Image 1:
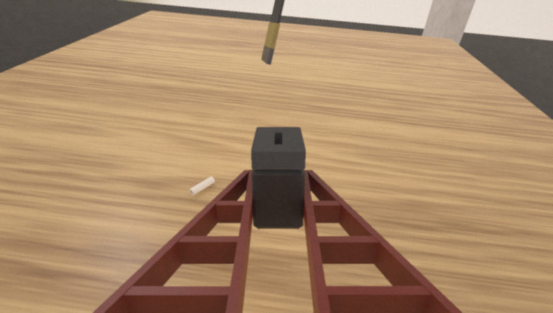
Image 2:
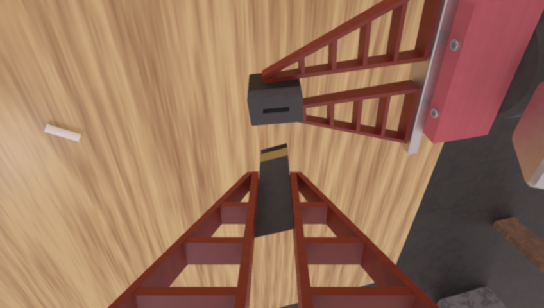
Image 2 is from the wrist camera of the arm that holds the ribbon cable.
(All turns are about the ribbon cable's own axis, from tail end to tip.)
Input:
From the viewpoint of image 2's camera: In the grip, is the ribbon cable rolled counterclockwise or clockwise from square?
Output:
counterclockwise
